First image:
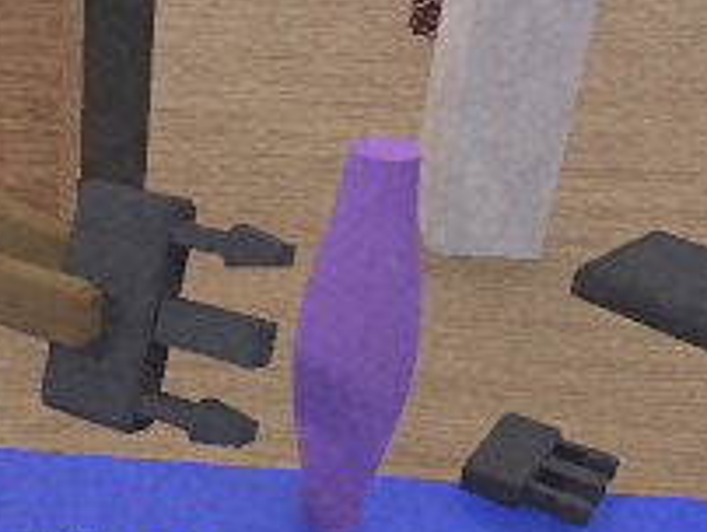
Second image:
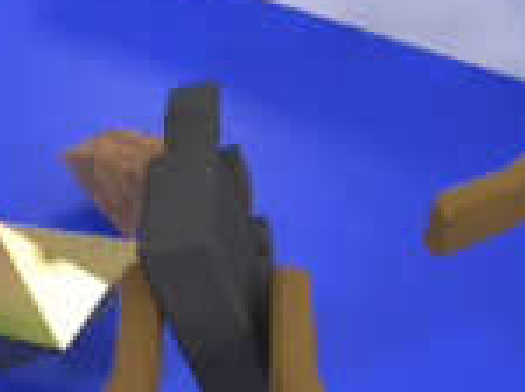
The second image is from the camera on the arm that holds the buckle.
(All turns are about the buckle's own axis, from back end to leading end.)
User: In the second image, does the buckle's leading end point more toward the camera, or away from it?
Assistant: Away
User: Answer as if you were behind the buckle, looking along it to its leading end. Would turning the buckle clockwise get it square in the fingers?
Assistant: Yes
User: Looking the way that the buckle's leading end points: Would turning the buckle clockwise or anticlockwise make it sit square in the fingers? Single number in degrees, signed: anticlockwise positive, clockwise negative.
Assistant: -18
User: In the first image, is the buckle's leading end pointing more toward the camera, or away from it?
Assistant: Toward
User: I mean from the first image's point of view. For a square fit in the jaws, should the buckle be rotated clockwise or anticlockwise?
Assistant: Anticlockwise
